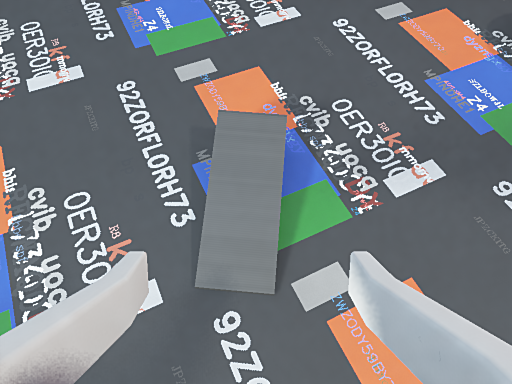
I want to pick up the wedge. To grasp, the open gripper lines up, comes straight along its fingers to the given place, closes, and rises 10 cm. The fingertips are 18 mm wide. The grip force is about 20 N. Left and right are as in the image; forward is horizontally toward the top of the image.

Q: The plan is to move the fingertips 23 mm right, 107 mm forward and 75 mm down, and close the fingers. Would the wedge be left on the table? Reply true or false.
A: true

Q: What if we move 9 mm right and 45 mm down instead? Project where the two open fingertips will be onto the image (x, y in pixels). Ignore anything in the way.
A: (187, 305) and (347, 305)

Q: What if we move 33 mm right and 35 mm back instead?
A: (228, 373) and (458, 372)

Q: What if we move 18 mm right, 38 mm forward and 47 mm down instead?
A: (209, 237) and (352, 237)

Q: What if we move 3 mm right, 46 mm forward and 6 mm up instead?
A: (167, 168) and (346, 169)
